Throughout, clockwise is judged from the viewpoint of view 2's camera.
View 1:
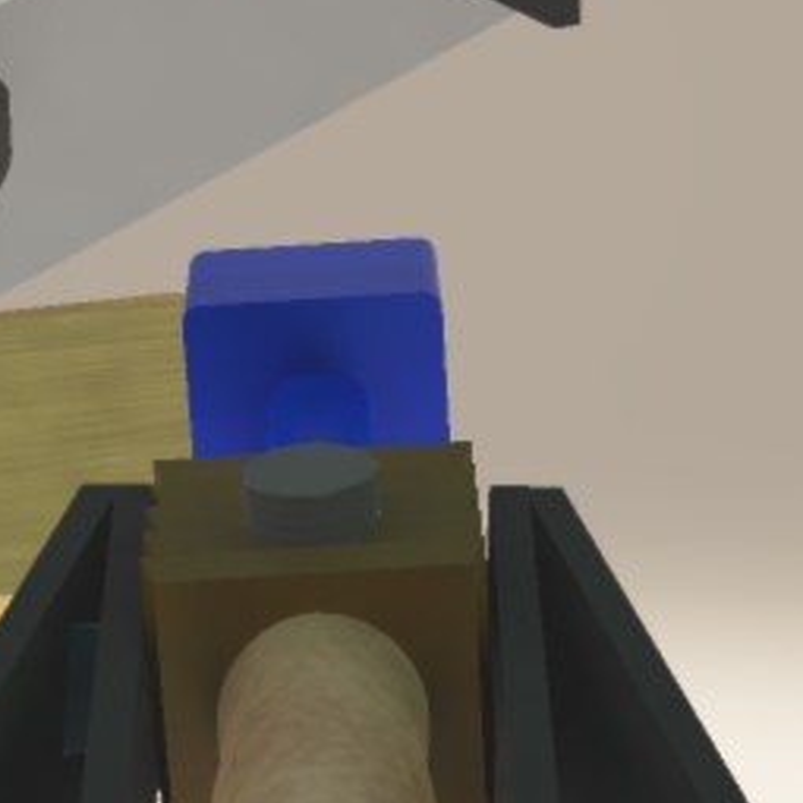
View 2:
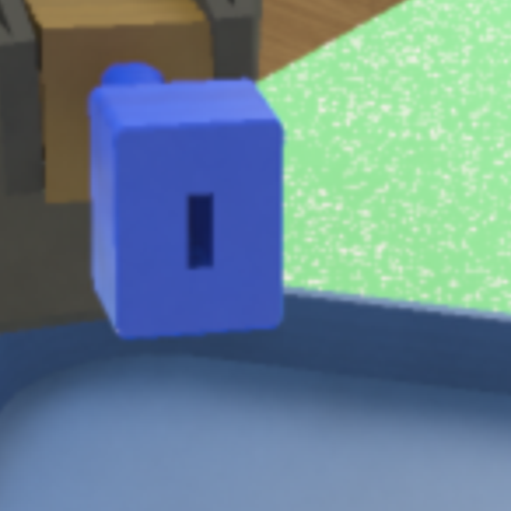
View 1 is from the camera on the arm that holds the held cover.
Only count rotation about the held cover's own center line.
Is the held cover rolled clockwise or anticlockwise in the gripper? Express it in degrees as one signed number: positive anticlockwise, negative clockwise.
-4.1

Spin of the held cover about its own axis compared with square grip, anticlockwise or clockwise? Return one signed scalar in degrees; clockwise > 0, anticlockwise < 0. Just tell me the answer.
4.1
